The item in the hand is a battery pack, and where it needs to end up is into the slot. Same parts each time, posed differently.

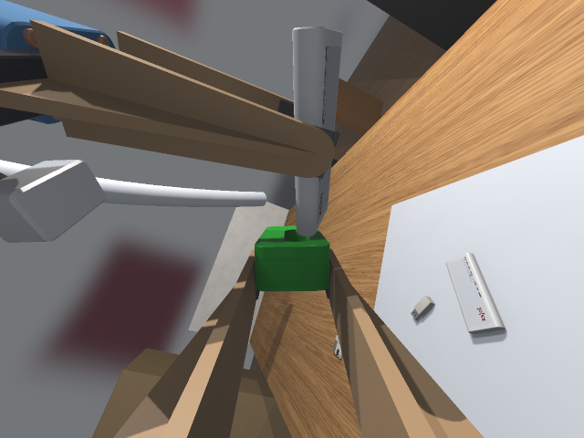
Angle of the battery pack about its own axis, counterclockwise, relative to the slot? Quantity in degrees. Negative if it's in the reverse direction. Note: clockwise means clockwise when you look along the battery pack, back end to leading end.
-23
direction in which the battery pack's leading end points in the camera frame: [0.03, 0.80, 0.60]
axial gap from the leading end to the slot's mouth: 8.7 mm

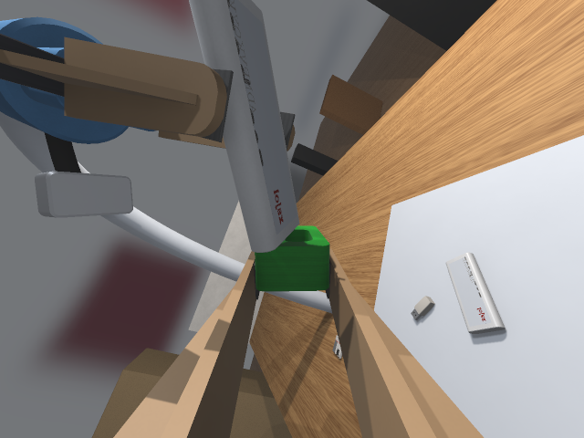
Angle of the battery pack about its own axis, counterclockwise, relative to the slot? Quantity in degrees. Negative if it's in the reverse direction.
-23
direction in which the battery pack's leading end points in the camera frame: [0.18, 0.94, 0.28]
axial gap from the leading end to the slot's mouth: 5.2 mm

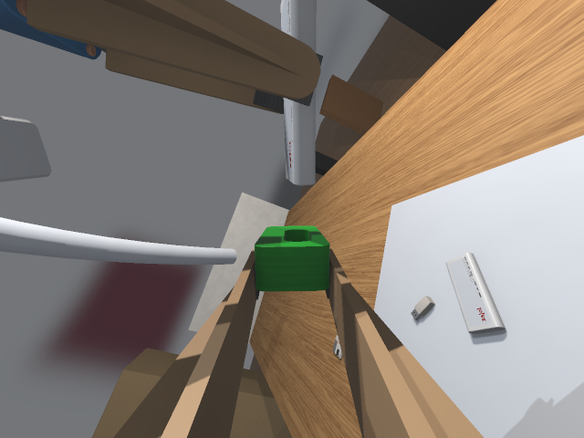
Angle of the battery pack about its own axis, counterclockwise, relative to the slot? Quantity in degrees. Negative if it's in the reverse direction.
9
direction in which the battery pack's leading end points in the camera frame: [0.02, 0.95, 0.30]
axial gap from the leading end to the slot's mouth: 31.7 mm

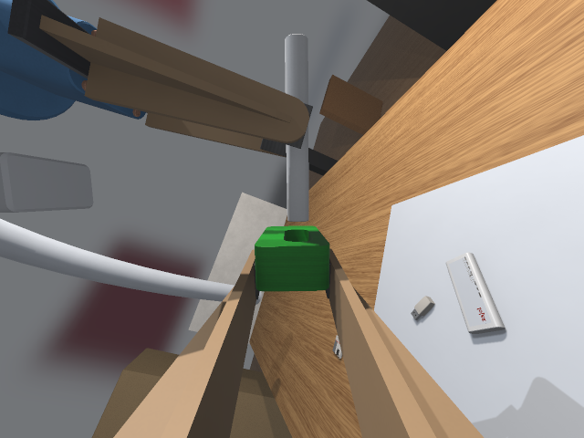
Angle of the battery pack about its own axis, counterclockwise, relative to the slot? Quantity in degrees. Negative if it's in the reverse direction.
0
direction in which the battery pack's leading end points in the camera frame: [0.01, 0.99, 0.11]
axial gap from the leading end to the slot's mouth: 9.8 mm

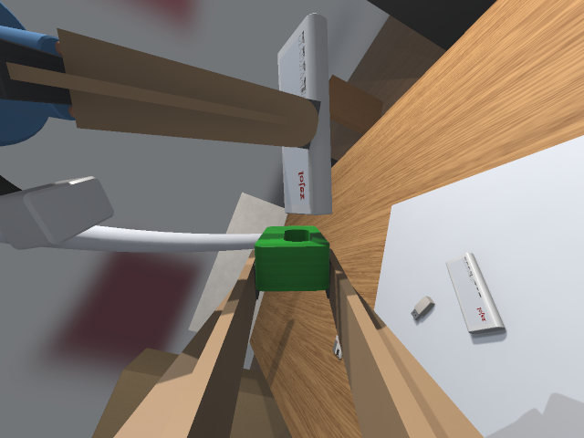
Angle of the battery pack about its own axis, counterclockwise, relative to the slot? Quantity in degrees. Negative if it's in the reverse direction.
30
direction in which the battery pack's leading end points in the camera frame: [0.04, 1.00, 0.09]
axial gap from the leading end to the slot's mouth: 13.4 mm

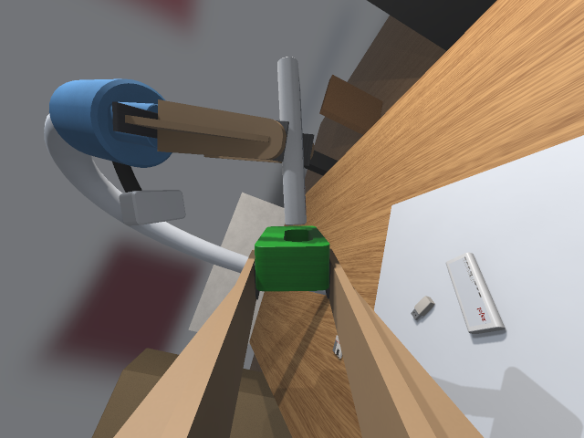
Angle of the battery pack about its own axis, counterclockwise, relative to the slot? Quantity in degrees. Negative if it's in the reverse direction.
-5
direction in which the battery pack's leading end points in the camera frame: [0.05, 1.00, 0.02]
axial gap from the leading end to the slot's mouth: 6.0 mm
